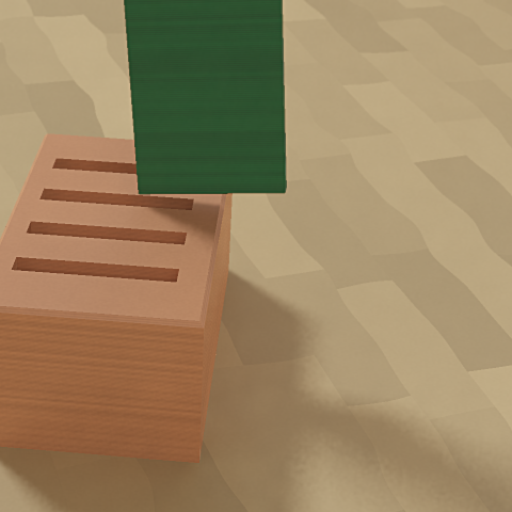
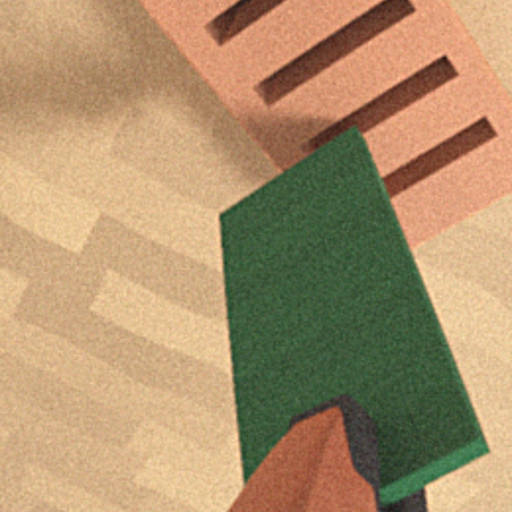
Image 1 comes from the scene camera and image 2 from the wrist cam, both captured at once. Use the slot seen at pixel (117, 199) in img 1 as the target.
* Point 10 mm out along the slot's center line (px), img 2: (380, 130)
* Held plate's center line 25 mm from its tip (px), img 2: (307, 250)
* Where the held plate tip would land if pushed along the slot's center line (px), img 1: (211, 204)
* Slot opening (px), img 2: (377, 110)
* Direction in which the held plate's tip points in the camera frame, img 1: [0.05, 0.89, 0.45]
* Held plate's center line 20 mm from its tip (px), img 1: (208, 104)
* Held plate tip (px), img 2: (290, 176)
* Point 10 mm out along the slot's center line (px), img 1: (116, 160)

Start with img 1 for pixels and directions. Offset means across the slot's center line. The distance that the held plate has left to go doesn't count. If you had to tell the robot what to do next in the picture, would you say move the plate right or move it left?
I'd say move it left.

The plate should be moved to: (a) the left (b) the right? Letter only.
a

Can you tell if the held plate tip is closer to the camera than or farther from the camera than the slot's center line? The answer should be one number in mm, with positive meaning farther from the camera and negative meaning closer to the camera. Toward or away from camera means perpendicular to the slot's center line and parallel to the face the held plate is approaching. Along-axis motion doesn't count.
-1.7

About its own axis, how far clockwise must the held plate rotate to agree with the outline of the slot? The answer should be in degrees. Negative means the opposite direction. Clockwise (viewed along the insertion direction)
-2
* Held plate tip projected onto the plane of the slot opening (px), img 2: (291, 169)
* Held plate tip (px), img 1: (212, 191)
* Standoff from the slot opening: 3.4 mm
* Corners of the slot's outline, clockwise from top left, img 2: (298, 146), (445, 53), (459, 75), (313, 165)
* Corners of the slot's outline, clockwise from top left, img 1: (44, 188), (194, 199), (191, 210), (39, 199)

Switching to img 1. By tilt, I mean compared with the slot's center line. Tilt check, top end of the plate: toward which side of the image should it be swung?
Right

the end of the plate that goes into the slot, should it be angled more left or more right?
left

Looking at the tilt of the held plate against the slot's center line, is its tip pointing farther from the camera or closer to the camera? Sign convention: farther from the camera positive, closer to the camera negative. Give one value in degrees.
-10

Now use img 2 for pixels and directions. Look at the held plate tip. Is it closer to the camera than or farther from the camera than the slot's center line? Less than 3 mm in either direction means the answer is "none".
Farther

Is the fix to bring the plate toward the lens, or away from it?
Toward the lens, 13.6 mm.

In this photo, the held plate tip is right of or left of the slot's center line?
Left

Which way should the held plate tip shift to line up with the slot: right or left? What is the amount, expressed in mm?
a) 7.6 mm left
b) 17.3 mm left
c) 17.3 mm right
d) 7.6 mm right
c
